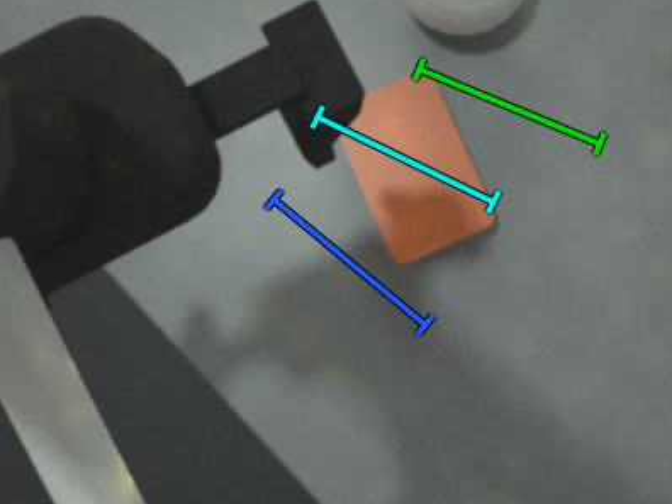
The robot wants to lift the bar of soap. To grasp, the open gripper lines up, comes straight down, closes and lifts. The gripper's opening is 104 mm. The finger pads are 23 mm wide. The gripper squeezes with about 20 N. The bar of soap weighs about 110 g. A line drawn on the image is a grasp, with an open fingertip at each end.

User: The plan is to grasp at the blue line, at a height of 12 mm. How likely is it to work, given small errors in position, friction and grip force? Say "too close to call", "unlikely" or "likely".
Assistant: unlikely
